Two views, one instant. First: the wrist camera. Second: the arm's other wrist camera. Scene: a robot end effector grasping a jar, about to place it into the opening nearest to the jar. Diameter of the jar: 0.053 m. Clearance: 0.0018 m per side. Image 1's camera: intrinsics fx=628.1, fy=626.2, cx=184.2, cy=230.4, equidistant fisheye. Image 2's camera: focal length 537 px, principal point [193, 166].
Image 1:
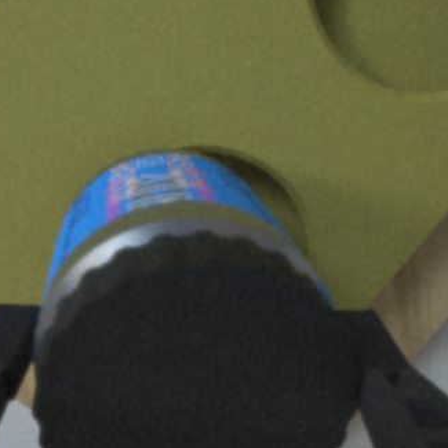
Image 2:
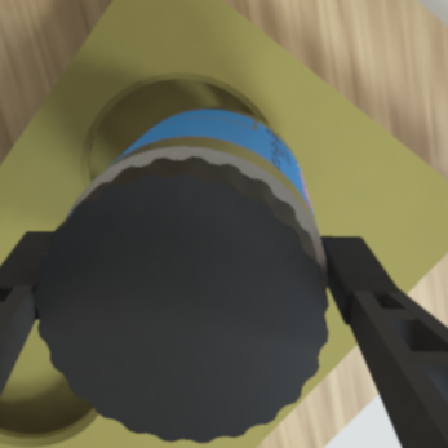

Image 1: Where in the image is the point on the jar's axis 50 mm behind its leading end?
[186, 350]
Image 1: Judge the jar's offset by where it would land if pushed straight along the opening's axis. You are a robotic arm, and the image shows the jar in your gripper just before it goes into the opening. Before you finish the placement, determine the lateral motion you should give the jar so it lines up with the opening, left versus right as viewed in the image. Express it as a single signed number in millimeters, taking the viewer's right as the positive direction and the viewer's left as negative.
+10 mm
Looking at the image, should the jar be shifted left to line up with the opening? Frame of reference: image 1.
No
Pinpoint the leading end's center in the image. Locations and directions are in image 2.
[212, 195]
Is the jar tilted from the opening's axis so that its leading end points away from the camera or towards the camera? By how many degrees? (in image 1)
towards, 2°
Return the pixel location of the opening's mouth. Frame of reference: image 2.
[180, 173]
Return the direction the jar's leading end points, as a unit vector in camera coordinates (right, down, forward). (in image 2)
[0.12, -0.24, 0.96]
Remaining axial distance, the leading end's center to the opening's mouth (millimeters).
7 mm
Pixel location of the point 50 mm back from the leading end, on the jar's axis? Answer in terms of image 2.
[191, 267]
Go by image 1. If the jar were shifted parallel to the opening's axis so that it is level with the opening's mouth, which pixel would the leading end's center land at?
[165, 242]
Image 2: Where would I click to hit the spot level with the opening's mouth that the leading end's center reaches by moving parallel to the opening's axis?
[212, 187]
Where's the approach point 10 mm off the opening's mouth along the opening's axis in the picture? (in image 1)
[203, 273]
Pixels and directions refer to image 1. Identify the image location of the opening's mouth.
[202, 259]
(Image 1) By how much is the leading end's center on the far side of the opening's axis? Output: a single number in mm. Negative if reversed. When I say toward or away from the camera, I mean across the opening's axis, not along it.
-4
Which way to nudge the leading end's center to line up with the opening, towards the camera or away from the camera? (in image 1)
away
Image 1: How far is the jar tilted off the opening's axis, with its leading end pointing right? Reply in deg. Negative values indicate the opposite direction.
-7
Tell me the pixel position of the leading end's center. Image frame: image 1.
[164, 250]
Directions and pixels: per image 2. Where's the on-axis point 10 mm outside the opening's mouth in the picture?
[179, 183]
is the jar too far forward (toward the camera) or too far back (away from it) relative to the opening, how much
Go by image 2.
too far back, 5 mm
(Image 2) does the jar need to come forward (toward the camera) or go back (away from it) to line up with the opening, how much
forward, 5 mm
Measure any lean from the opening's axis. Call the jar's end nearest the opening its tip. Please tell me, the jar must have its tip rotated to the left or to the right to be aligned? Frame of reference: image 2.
To the left.
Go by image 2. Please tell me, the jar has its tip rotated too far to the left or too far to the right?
Too far to the right.
